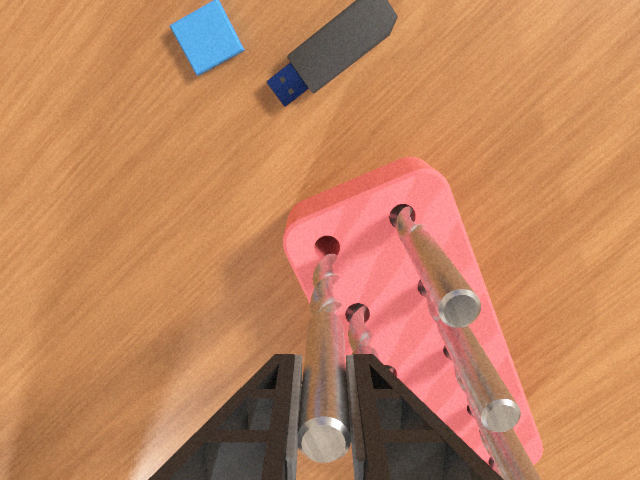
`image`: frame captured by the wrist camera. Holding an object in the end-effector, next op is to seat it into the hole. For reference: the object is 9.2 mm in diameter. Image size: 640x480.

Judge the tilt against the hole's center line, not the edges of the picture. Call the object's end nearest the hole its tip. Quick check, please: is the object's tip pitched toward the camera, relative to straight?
No

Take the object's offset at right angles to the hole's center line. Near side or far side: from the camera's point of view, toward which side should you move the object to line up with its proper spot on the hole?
Near side

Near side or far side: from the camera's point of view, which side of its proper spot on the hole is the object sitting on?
Far side

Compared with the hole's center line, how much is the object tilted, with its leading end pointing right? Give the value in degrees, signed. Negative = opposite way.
0.9

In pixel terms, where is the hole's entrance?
(327, 247)

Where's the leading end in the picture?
(326, 261)

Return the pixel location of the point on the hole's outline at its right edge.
(340, 247)

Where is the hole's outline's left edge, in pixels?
(314, 248)

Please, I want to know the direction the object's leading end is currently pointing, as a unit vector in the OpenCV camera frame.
[0.02, -0.25, 0.97]

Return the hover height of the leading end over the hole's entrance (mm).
2 mm

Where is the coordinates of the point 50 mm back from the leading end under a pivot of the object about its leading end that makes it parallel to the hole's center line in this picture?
(328, 325)

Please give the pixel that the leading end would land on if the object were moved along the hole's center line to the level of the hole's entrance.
(326, 260)

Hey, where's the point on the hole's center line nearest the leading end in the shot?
(327, 249)
